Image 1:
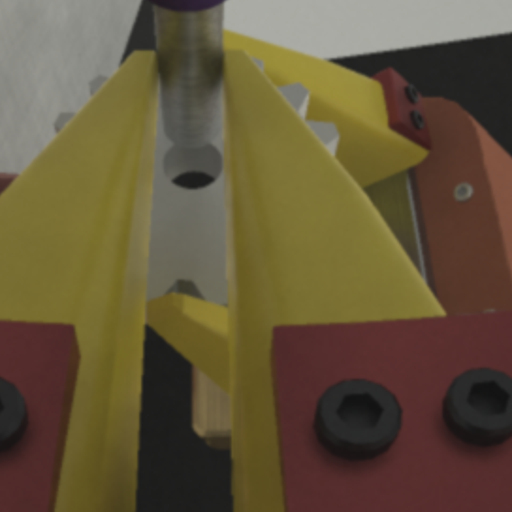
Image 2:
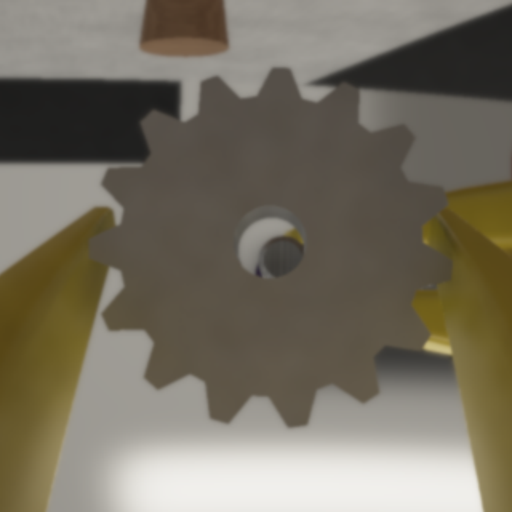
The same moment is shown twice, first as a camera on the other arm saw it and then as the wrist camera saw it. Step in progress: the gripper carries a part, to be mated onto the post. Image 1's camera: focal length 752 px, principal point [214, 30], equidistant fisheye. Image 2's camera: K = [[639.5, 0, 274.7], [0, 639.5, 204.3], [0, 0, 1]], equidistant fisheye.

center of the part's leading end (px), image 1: [192, 163]
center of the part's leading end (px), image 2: [271, 250]
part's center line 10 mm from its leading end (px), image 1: [193, 191]
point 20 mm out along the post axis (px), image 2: [282, 246]
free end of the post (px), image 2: [282, 259]
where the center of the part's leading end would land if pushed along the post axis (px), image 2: [272, 259]
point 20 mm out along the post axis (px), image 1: [193, 190]
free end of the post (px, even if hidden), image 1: [191, 127]
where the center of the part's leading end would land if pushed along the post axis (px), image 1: [191, 118]
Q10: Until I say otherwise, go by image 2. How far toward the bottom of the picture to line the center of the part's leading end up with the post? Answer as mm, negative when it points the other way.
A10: 0
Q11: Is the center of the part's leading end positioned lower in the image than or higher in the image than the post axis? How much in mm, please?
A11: 0 mm
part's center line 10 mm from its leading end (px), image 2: [270, 242]
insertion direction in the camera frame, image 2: [0.01, 0.19, 0.98]
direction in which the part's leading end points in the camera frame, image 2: [0.01, 0.19, 0.98]
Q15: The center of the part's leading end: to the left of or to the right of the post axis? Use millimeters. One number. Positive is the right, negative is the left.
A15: -2
